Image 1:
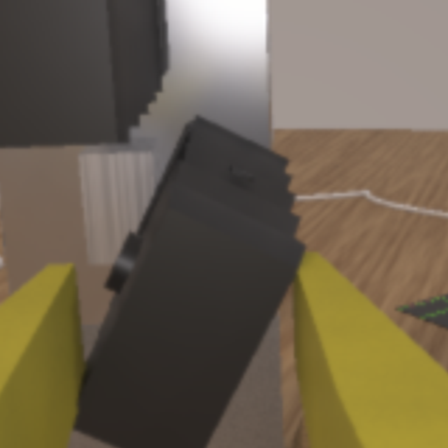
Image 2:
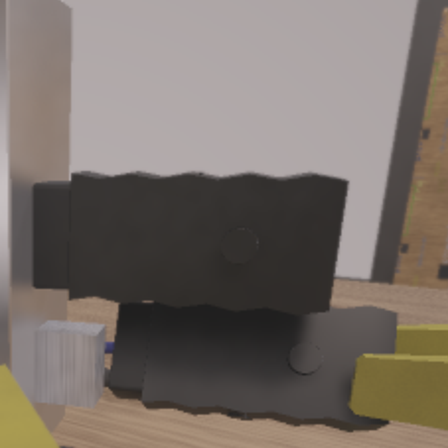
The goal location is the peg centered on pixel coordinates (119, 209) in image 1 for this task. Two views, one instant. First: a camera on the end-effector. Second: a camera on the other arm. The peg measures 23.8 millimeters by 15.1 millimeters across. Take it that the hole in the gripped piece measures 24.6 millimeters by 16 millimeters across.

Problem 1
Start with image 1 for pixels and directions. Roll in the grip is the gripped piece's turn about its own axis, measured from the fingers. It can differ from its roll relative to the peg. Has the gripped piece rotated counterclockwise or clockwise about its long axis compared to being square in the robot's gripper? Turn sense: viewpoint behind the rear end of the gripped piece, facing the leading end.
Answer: clockwise
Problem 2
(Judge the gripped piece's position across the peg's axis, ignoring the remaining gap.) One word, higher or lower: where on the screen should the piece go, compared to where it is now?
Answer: lower
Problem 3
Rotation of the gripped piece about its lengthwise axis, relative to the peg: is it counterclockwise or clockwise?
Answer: clockwise
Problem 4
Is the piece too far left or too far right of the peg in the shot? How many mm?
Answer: Right, 18 mm
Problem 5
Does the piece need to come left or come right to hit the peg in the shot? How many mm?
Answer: Left, 18 mm
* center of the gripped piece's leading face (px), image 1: (205, 207)
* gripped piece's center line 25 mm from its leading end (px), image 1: (200, 238)
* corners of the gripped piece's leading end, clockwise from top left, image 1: (188, 117), (286, 164), (222, 292), (127, 249)
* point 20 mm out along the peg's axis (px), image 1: (107, 233)
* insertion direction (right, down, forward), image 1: [0.00, -0.30, 0.95]
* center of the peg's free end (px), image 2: (99, 365)
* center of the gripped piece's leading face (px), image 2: (118, 350)
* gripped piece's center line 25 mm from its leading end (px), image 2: (193, 356)
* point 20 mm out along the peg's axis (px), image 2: (163, 371)
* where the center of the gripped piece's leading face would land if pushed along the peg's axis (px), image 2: (110, 349)
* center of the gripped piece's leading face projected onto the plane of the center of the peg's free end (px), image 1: (206, 204)
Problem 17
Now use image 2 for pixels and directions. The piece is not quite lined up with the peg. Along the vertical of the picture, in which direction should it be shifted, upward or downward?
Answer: Downward
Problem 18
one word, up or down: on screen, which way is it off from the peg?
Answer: up
